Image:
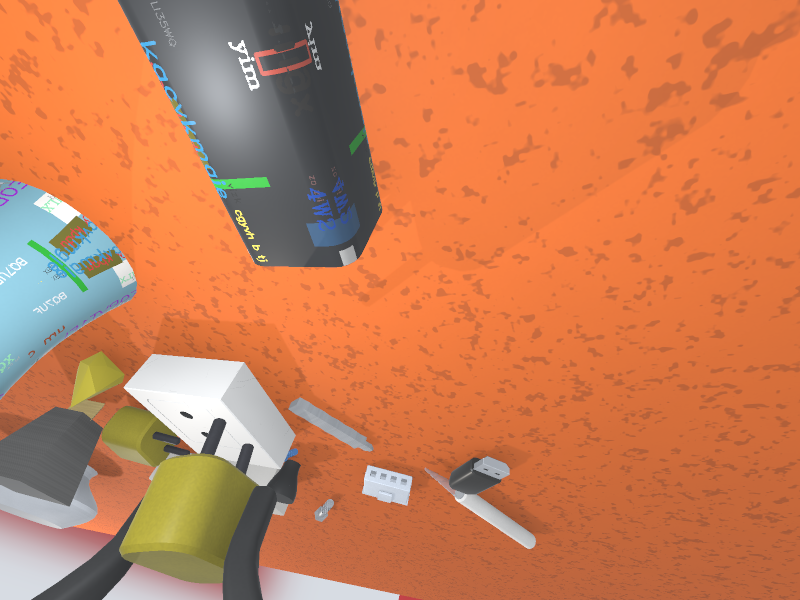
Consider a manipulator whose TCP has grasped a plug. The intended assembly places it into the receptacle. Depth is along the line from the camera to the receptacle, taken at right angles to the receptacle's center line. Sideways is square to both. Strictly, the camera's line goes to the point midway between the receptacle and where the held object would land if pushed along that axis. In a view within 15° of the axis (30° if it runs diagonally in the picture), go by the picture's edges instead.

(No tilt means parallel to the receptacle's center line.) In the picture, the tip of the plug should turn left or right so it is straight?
right
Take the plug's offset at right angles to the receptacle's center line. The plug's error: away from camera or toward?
Toward the camera.
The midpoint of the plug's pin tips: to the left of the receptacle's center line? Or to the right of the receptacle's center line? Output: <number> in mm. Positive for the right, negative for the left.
+14.9
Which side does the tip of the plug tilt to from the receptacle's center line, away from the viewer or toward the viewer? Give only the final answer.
away
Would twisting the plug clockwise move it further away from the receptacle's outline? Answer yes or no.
No
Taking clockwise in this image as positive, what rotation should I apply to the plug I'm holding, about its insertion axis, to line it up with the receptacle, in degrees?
+6°
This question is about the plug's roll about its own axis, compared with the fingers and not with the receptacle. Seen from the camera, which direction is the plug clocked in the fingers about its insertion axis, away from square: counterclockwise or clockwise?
counterclockwise
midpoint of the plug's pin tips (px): (235, 433)
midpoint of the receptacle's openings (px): (197, 425)
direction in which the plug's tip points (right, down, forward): [0.01, -0.67, 0.74]
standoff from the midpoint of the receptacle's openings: 13.8 mm
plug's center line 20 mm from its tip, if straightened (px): (203, 489)
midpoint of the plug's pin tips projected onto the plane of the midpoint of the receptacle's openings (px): (253, 401)
